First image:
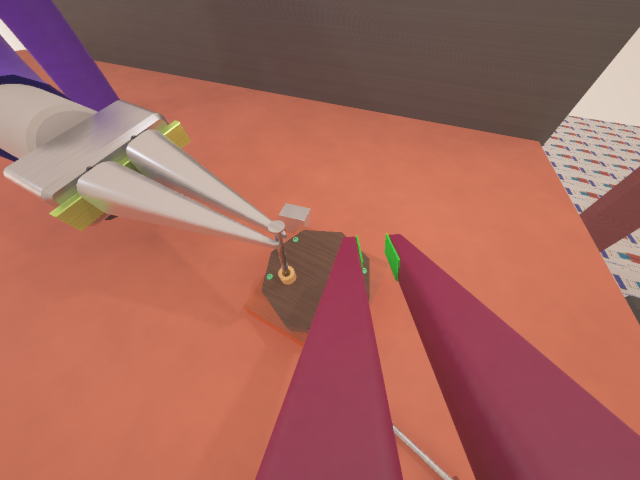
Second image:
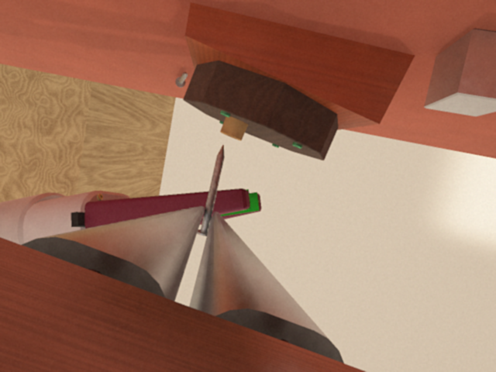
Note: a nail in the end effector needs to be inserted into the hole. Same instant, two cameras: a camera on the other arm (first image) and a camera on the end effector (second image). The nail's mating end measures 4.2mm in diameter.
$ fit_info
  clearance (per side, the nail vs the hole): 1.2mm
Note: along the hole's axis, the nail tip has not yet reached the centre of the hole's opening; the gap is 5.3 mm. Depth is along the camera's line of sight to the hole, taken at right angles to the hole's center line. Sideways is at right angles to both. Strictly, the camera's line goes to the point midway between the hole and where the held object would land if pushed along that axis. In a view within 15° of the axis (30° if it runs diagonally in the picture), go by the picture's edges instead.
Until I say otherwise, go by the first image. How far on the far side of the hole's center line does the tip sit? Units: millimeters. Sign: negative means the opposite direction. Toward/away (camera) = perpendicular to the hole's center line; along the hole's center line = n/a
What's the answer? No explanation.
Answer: -3.1
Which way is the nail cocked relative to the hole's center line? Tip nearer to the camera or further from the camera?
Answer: nearer
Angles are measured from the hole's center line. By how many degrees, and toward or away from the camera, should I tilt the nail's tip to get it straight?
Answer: 5.3 degrees, away from the camera.
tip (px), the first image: x=286, y=273
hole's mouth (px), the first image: x=286, y=272
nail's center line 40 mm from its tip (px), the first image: x=278, y=237
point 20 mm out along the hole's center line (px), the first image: x=280, y=261
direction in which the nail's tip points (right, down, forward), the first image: [-0.02, 0.62, 0.79]
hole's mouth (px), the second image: x=230, y=136
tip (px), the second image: x=223, y=144
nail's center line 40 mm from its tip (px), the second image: x=207, y=217
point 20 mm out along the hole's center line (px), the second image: x=215, y=172
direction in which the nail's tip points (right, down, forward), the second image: [0.22, -0.97, -0.09]
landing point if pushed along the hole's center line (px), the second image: x=227, y=135
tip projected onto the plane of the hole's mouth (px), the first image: x=287, y=276
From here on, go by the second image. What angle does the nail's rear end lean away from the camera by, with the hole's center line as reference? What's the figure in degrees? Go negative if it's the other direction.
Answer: +0.1
